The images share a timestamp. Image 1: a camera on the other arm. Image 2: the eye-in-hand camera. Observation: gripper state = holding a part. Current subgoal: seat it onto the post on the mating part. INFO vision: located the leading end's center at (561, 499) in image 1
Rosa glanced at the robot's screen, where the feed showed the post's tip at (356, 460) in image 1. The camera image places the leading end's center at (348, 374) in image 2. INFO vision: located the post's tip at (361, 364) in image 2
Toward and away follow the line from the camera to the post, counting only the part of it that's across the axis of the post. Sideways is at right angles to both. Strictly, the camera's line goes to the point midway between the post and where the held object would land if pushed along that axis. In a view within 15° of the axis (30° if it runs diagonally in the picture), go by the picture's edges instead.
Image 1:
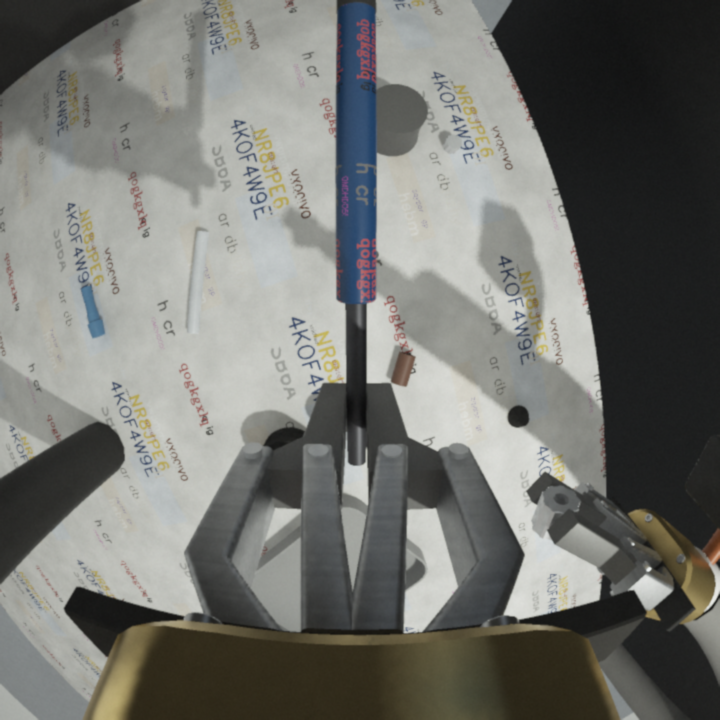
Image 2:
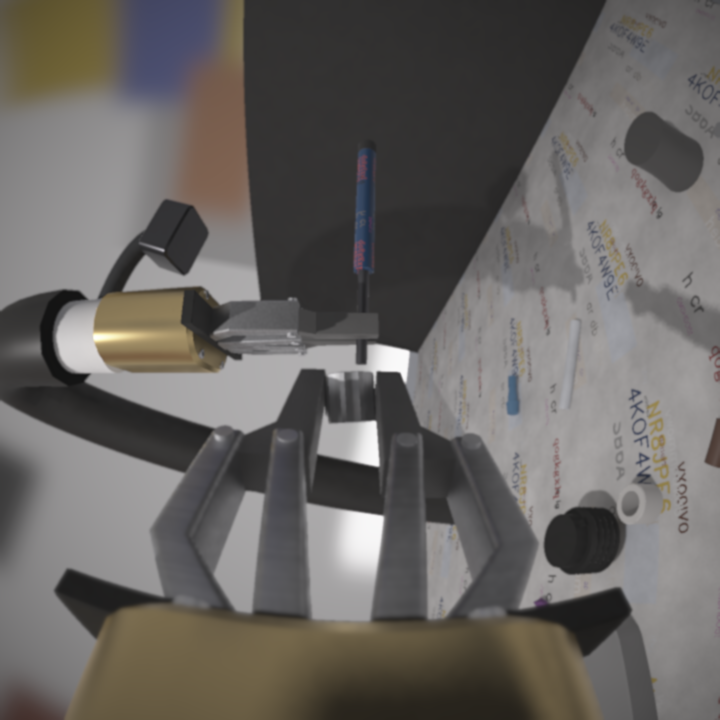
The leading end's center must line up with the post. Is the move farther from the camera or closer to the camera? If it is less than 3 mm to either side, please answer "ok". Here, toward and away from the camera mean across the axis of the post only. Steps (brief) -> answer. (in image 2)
Image 2: leading end at (348, 374), post at (361, 364)
Image 1: leading end at (561, 499), post at (356, 460)
Let g be the gap along the axis, d the offset away from image 2's camera, and s the offset to the right in image 2
s ≈ -4.9 mm
In image 2 it looks 3.6 mm out along the axis: 0.98 g + 0.17 d = 3.6
In image 1 it looks 76.9 mm across the axis (right is positive): -1.0 d + 0.04 s = 76.9
Solving: g = 17.0 mm, d = -77.1 mm
Final answer: Farther
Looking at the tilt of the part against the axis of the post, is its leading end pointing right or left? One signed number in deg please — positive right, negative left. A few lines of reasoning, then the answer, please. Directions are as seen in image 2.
Leading end at (348, 374)
10 mm back along its center line: (350, 405)
If it were straight, that would be at (347, 405)
The difference has a component of 2.9 px right
At about 3.15 px/mm, that's 2.9 / 3.15 = 0.9 mm
Its tail end leans asin(0.9 / 10) = 5° that way, so its leading end points left
Final answer: -5
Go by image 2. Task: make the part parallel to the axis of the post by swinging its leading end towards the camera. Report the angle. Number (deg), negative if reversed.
0
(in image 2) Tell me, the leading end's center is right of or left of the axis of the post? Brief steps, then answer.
Leading end at (348, 374), post at (361, 364)
Gap along the axis ≈ 17.3 mm
Pushed straight on, it lands at (350, 322)
Its miss has a component of 11.3 px left
Scale that way ≈ 2.32 px/mm
Offset = 11.3 / 2.32 = 4.9 mm
Final answer: Left
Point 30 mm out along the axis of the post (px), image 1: (357, 525)
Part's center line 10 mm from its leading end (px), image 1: (553, 516)
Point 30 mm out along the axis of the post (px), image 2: (359, 420)
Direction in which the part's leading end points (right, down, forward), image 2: [-0.06, -0.98, 0.18]
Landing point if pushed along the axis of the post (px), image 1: (573, 461)
